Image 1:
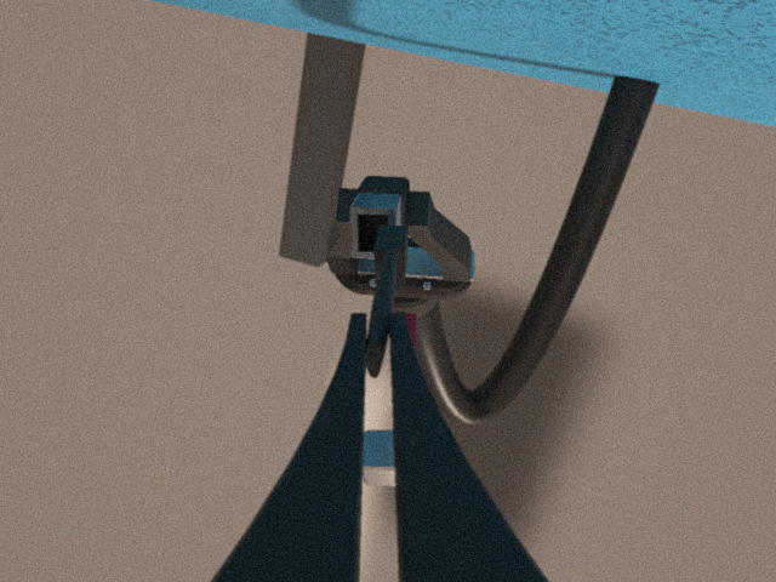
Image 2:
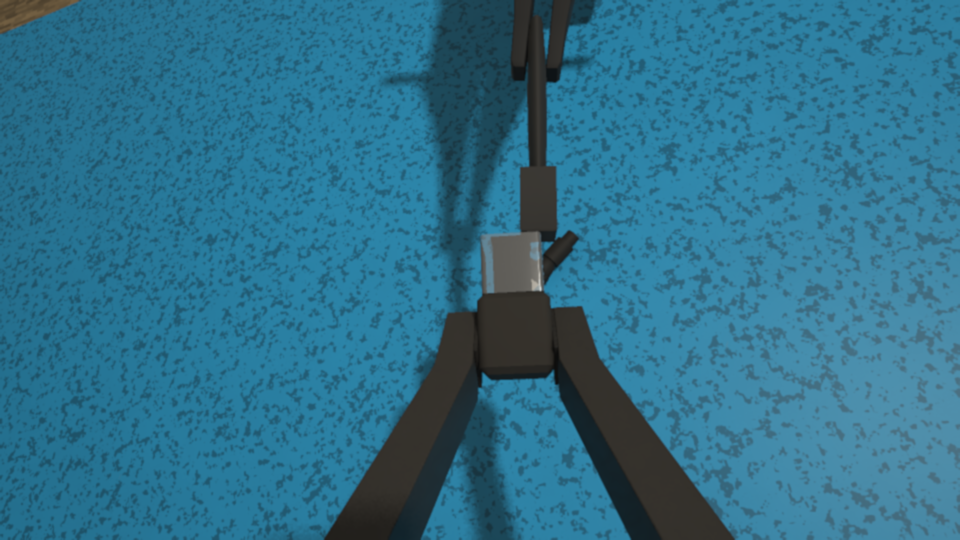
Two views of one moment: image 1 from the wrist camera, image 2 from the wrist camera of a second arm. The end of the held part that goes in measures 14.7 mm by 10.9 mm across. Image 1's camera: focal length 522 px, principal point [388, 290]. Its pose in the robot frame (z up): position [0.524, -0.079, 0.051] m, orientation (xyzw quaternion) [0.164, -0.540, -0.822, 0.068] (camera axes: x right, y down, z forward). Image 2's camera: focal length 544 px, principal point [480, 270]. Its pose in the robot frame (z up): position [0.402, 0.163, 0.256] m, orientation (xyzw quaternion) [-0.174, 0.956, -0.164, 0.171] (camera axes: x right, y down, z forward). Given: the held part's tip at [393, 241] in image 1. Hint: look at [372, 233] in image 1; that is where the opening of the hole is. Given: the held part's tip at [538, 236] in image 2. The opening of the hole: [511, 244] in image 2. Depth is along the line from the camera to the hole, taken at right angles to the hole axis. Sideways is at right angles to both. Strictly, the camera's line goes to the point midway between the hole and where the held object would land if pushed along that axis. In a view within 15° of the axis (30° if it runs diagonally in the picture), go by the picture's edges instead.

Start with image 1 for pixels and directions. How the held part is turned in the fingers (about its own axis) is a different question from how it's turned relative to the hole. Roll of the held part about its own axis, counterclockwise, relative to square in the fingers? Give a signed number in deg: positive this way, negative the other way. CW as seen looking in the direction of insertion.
1

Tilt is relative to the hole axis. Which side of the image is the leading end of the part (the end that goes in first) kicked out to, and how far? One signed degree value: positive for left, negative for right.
4°

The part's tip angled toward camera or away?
toward

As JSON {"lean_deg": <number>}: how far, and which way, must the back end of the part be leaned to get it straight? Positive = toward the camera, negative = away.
{"lean_deg": 4}
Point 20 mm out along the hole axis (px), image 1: [363, 254]
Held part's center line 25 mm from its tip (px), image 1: [388, 274]
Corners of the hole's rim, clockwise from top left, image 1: [358, 215], [386, 216], [386, 252], [359, 250]
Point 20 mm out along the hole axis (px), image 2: [508, 185]
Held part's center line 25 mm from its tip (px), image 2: [537, 160]
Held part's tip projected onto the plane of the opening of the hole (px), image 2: [538, 239]
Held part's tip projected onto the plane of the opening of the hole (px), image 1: [394, 240]

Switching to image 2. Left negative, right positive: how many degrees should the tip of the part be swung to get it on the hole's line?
3°

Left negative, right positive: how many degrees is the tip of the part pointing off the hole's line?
-3°
